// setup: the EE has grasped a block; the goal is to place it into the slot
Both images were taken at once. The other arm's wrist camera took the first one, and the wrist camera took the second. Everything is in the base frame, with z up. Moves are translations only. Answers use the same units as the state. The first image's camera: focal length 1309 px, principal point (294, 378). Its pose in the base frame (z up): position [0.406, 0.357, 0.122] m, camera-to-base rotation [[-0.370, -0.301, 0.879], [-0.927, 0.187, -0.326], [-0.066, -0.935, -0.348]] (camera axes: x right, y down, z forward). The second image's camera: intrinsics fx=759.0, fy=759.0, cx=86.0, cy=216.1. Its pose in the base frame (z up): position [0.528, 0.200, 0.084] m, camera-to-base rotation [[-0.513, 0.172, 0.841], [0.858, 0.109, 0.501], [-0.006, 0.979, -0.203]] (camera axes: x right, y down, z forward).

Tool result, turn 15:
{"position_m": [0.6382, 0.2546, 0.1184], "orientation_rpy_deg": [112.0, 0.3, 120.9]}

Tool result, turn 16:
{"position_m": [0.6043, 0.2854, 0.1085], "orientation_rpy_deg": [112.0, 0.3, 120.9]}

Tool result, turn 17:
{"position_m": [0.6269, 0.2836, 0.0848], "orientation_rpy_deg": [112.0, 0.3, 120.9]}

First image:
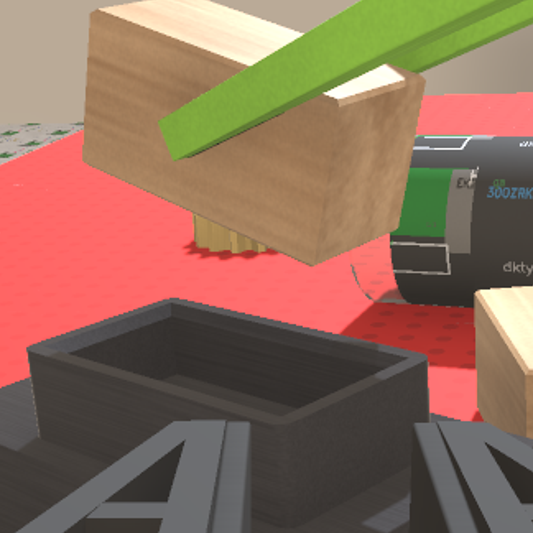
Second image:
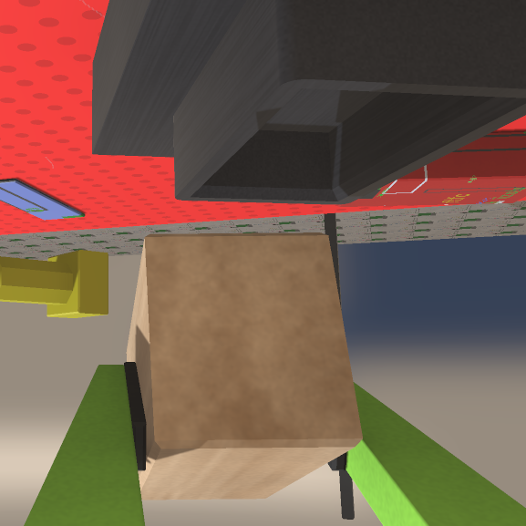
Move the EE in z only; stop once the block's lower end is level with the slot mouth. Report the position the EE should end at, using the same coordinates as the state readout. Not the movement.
[0.6269, 0.2836, 0.0625]
